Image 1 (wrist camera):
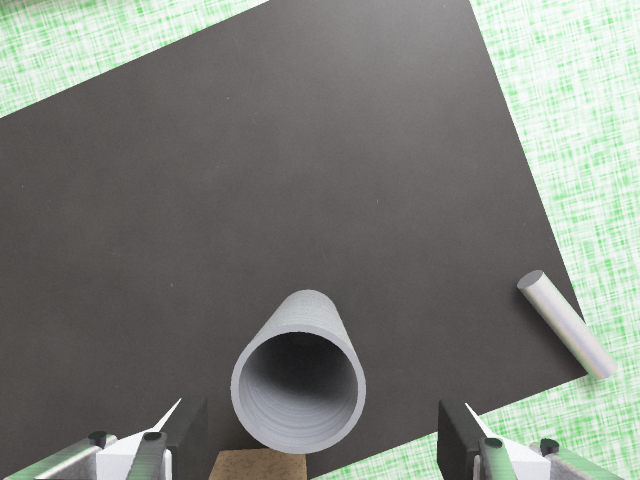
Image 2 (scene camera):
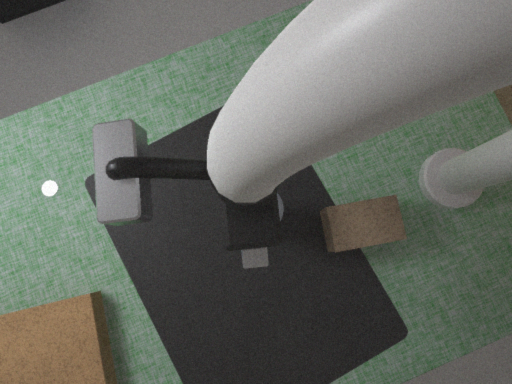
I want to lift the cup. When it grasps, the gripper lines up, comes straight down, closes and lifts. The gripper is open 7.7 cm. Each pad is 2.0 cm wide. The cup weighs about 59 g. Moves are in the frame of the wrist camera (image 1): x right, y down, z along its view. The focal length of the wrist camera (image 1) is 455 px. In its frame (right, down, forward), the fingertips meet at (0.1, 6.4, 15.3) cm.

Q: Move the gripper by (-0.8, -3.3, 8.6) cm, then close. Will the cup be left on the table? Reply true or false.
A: true

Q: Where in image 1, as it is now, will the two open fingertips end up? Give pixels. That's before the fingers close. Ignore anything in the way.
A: (233, 296) and (380, 298)

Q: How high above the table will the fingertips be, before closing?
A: 7.5 cm

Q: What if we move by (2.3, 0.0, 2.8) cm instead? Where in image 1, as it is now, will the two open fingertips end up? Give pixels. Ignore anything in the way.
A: (283, 398) and (477, 401)

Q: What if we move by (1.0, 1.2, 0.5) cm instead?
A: (241, 456) and (463, 460)
